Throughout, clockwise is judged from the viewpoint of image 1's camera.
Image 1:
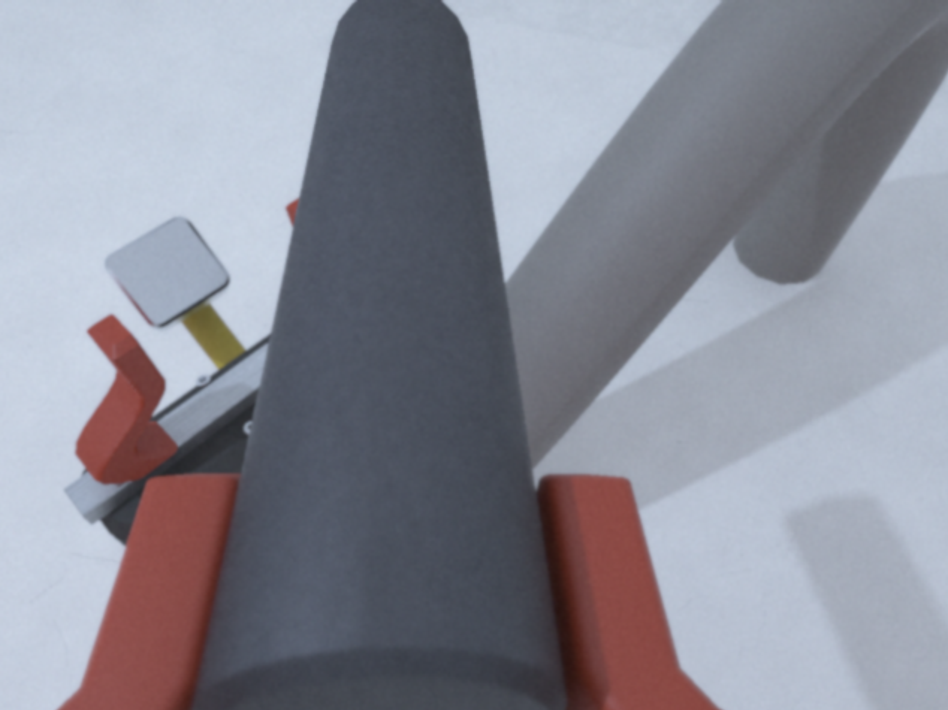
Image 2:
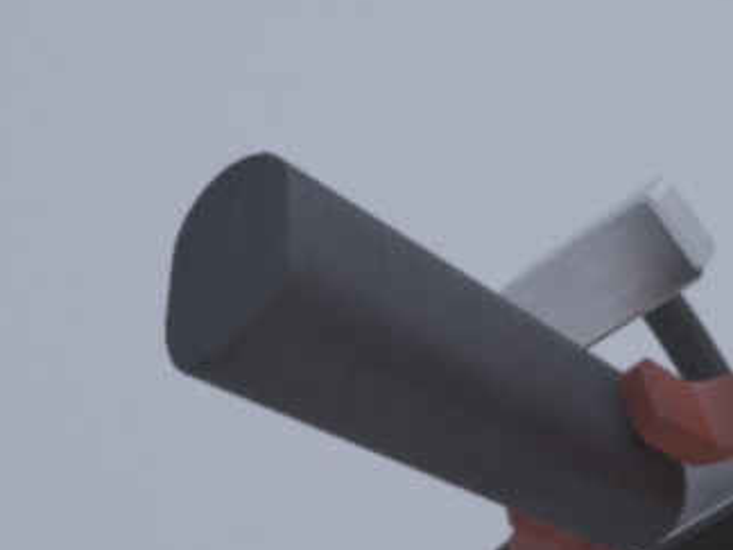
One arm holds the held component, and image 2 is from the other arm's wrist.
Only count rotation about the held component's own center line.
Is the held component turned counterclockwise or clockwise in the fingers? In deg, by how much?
6° counterclockwise
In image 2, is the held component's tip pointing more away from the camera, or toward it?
Toward
